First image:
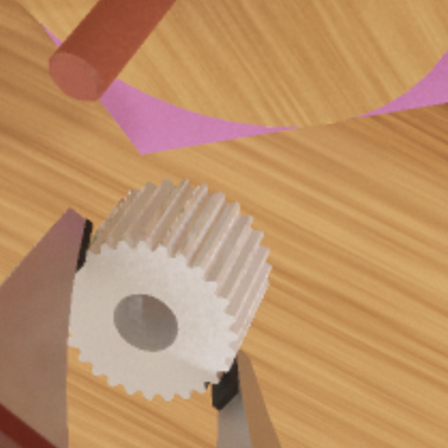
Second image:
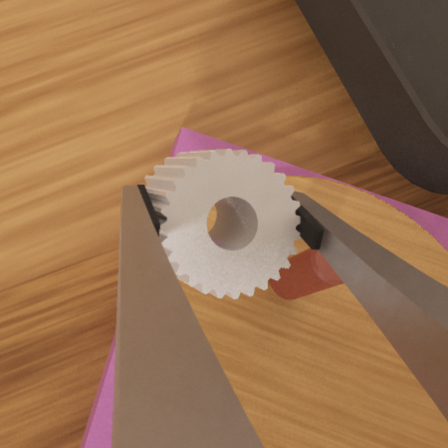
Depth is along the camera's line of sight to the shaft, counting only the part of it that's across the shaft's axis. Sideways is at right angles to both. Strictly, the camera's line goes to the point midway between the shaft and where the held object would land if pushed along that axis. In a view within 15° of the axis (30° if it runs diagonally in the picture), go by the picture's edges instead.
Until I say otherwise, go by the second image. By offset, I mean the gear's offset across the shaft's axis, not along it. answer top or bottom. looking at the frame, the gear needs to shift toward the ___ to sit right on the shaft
bottom
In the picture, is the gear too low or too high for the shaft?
It's too high in the picture.
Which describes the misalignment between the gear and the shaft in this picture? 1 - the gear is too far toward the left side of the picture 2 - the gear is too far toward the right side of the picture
1
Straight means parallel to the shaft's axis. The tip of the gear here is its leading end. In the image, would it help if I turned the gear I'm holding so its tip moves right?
Yes
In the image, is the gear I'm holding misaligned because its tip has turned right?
No
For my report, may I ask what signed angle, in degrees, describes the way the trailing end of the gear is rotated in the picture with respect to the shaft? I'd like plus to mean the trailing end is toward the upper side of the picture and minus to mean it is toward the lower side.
-21°
